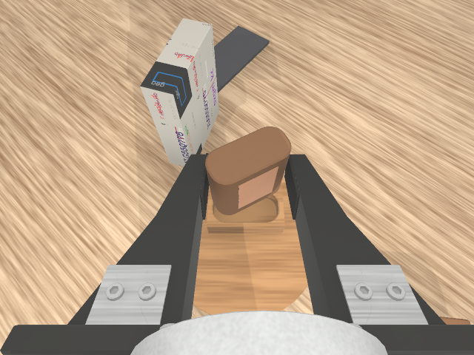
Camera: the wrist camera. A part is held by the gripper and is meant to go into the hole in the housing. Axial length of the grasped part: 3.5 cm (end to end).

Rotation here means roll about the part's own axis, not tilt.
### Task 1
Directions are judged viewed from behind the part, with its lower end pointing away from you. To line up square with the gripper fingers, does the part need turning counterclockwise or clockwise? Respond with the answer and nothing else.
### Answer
clockwise
